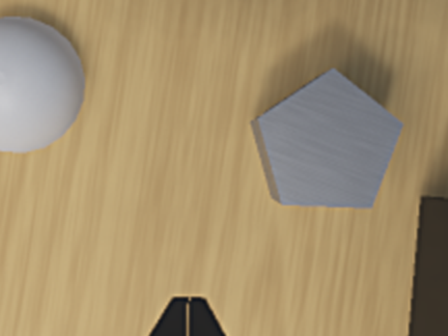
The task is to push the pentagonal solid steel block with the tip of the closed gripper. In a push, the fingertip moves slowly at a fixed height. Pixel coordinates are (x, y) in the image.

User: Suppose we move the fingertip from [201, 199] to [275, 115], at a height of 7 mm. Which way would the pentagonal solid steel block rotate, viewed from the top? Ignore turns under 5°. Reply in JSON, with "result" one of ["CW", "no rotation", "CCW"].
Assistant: {"result": "CW"}
